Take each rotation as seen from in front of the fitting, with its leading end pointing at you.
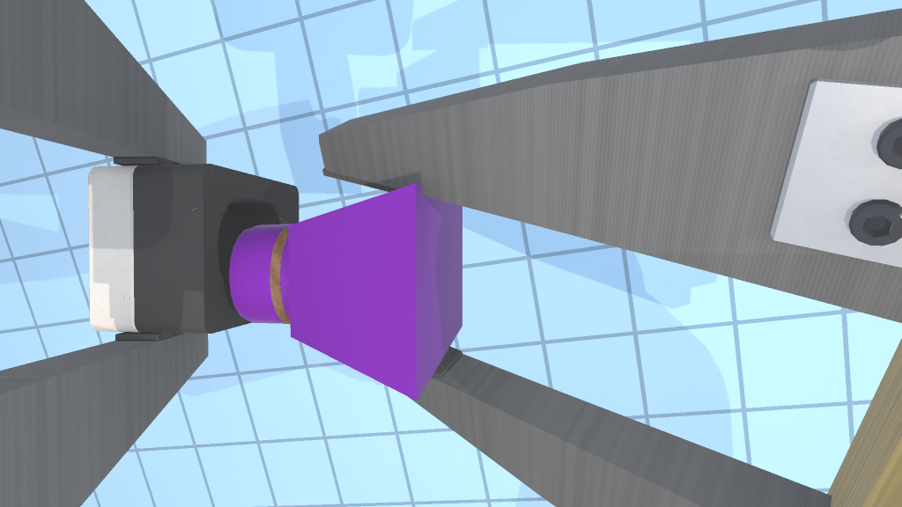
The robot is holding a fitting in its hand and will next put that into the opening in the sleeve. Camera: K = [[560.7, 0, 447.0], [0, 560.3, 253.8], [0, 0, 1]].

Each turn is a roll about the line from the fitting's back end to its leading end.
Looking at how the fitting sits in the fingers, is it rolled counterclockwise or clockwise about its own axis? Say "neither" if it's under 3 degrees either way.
Counterclockwise
